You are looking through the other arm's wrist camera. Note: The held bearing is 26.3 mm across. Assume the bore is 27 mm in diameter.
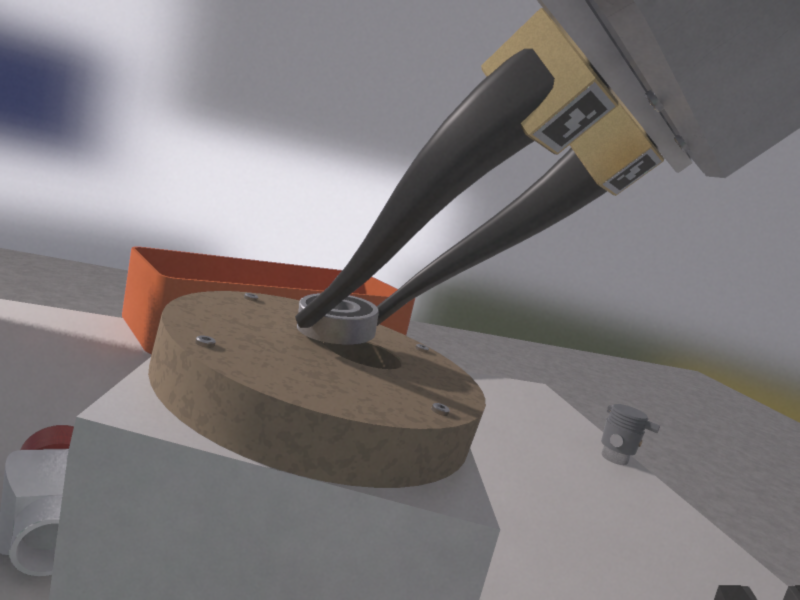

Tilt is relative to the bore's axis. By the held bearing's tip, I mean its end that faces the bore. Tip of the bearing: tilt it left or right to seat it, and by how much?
Left by 9°

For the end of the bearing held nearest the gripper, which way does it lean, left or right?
left

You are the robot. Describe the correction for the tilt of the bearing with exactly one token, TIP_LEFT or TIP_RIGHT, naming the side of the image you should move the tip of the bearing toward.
TIP_LEFT

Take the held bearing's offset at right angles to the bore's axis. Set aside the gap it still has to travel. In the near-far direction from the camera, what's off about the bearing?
It's too far from the camera.

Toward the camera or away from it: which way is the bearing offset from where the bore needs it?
Away

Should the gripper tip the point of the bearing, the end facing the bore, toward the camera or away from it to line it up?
Toward the camera

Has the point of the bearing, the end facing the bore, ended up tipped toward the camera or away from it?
Away from it

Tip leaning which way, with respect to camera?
Away from the camera.

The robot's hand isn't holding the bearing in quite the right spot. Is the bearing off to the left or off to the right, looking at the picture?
It's off to the left.

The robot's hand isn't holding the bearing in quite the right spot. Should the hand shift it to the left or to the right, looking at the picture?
It should shift it to the right.
